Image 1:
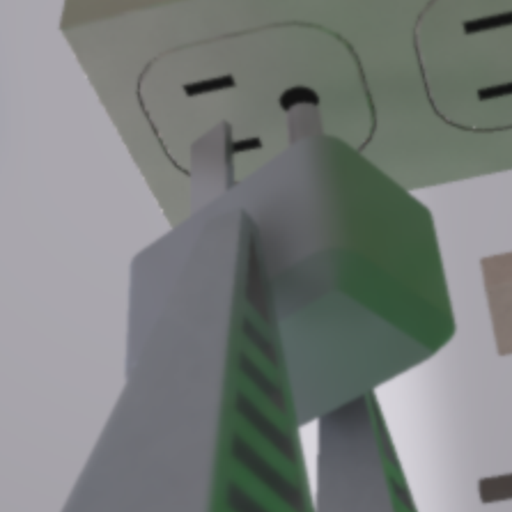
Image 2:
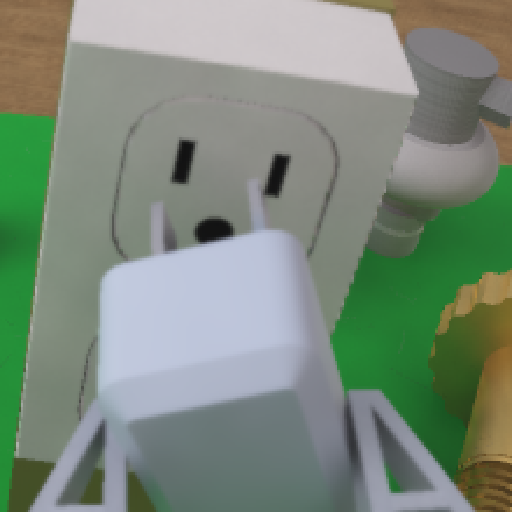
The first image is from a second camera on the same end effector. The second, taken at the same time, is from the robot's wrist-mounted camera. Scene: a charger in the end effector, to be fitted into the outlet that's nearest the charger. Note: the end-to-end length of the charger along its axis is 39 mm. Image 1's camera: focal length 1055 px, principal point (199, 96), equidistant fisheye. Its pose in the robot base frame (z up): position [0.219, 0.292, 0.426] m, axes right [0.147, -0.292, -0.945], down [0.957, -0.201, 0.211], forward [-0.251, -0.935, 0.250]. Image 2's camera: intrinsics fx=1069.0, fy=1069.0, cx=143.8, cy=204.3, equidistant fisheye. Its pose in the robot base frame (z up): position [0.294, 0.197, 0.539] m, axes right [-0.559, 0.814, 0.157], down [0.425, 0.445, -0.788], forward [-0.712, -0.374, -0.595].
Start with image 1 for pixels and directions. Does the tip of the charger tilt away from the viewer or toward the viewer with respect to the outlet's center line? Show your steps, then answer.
Tip at (271, 137)
30 mm back along its center line: (285, 313)
If it were straight, that would be at (273, 321)
The difference has a component of 8.0 px toward the viewer
At about 4.81 px/mm, that's 8.0 / 4.81 = 1.7 mm
Its back end leans asin(1.7 / 30) = 3° that way, so its tip points away from the viewer
Final answer: away
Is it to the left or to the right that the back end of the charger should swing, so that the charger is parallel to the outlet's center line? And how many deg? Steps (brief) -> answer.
Tip at (271, 137)
30 mm back along its center line: (285, 313)
If it were straight, that would be at (273, 321)
The difference has a component of 11.7 px to the right
At about 8.61 px/mm, that's 11.7 / 8.61 = 1.4 mm
Its back end leans asin(1.4 / 30) = 3° that way, so its tip points to the left
Final answer: 3° left
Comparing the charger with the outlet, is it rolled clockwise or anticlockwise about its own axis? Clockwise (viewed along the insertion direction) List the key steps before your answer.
Across its tip, its midline runs from (227, 168) to (316, 104)
Matched to the outlet, that would run from (213, 151) to (329, 122)
So it's rolled about 27° anticlockwise
Final answer: anticlockwise
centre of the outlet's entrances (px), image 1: (258, 109)
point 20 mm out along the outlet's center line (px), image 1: (258, 220)
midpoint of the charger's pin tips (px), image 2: (220, 235)
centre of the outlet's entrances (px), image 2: (222, 199)
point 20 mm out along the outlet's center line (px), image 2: (228, 297)
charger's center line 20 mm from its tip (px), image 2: (230, 347)
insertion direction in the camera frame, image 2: [0.02, -0.60, 0.80]
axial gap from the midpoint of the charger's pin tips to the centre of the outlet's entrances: 5.7 mm
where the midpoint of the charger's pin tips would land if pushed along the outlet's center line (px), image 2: (219, 209)
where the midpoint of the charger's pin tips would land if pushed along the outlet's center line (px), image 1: (270, 107)
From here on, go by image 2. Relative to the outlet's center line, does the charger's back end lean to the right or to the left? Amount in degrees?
1° right
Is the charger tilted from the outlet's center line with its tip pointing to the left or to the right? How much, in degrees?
1° left
